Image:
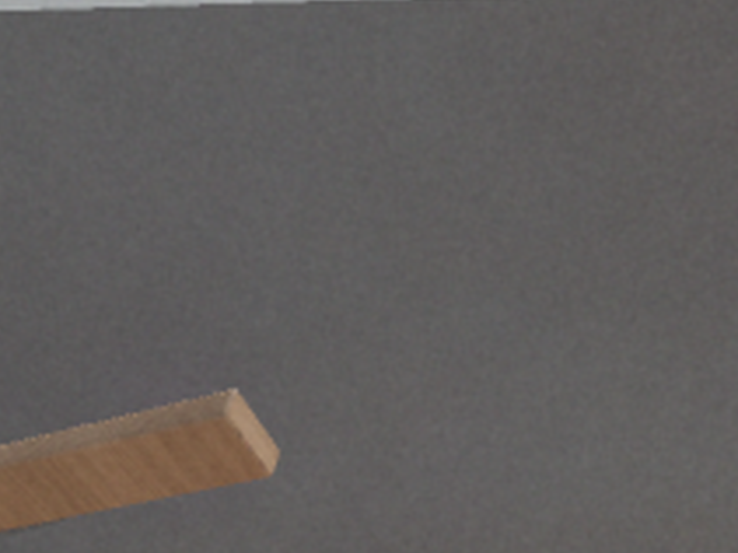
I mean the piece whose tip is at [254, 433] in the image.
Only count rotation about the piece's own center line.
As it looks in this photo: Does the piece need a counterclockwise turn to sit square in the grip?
yes

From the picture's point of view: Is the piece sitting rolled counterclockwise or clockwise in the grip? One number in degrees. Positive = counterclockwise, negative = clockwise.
-25.1

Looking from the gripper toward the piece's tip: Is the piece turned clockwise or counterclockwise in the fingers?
counterclockwise
